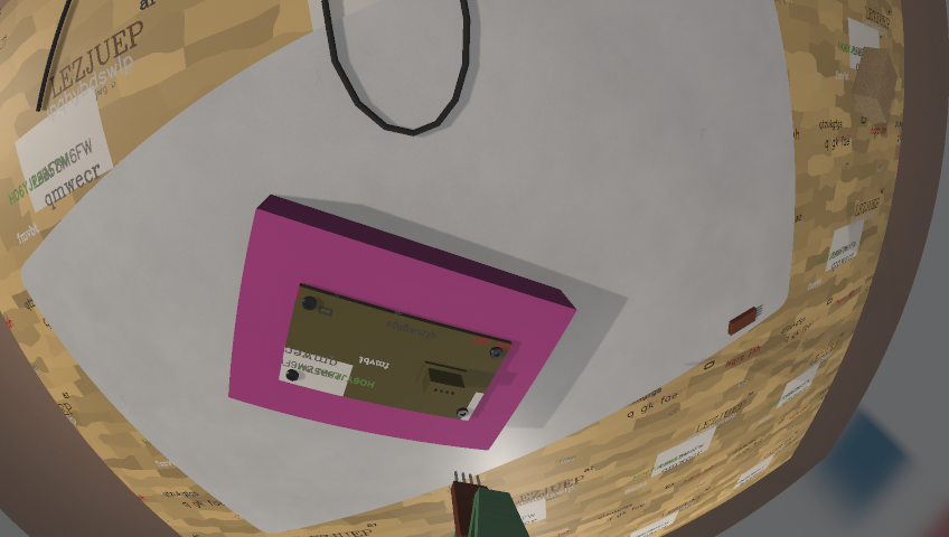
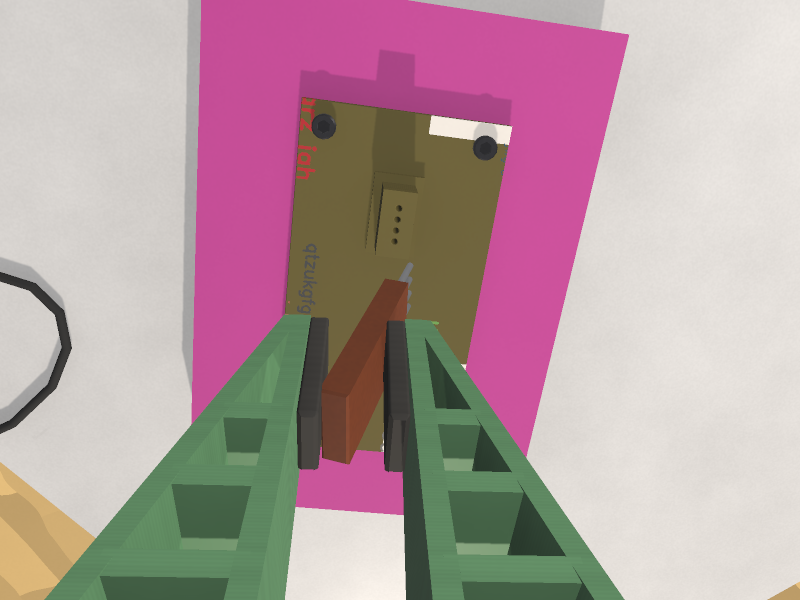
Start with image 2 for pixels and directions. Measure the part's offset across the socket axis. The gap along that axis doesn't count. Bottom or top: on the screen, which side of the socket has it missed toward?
top
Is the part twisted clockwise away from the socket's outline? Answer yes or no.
No
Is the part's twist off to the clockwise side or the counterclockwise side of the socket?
counterclockwise
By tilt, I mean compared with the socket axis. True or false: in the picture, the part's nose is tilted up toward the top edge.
True
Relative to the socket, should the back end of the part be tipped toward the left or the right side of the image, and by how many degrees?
Toward the right side, 18.4 degrees
